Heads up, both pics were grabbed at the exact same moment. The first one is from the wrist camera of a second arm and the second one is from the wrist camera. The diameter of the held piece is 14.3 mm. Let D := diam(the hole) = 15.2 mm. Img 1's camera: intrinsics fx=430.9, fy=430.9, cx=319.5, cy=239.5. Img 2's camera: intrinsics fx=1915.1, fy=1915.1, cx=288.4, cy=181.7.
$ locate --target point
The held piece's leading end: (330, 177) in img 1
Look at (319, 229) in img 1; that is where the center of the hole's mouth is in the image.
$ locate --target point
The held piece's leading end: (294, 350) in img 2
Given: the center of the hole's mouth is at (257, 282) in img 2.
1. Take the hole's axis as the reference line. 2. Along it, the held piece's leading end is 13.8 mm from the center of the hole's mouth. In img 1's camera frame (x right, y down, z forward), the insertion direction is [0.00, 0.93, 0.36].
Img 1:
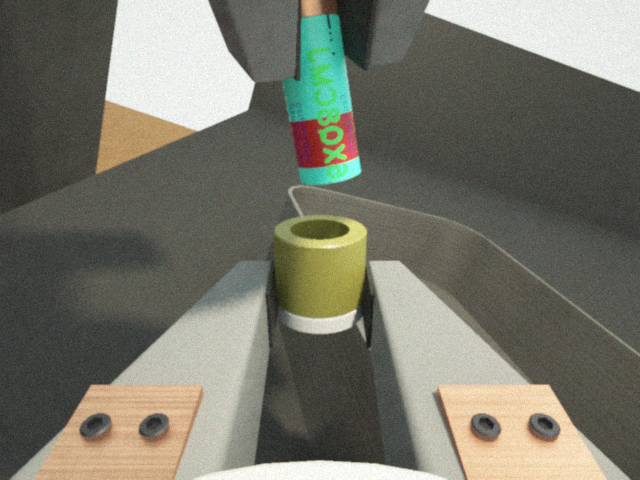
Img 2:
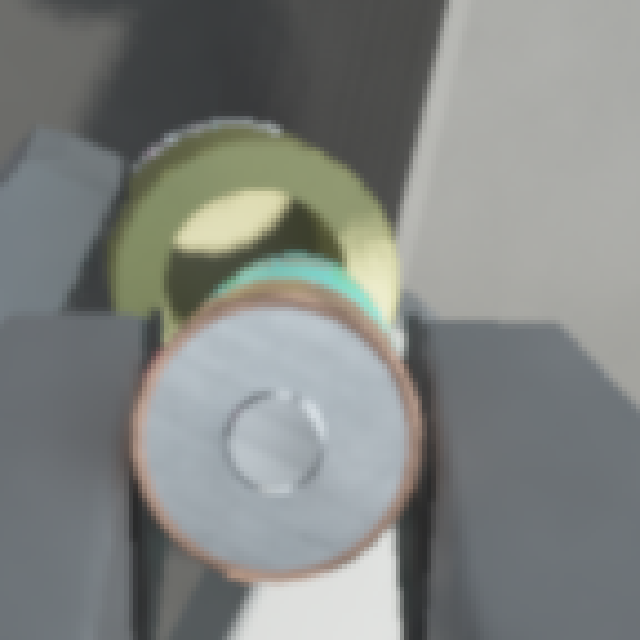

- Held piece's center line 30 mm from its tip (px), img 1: (308, 40)
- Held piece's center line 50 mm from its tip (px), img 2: (275, 439)
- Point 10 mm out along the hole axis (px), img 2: (271, 301)
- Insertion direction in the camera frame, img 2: [-0.12, -0.09, 0.99]
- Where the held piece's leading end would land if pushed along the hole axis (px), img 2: (273, 320)
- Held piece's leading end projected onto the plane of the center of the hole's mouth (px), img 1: (330, 232)
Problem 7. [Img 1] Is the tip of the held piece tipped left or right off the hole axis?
Right
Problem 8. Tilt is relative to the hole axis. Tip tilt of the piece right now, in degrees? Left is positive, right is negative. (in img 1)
-10°
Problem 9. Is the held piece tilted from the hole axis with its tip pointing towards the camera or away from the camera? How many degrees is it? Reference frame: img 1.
Towards, 1 degree
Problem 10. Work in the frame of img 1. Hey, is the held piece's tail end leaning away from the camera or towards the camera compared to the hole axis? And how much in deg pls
Away, 1 degree
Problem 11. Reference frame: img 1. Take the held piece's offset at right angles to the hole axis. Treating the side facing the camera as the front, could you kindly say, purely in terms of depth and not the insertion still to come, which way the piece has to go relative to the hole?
Toward the back
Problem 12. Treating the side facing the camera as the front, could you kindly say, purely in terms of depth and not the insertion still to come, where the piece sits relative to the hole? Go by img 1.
In front of it
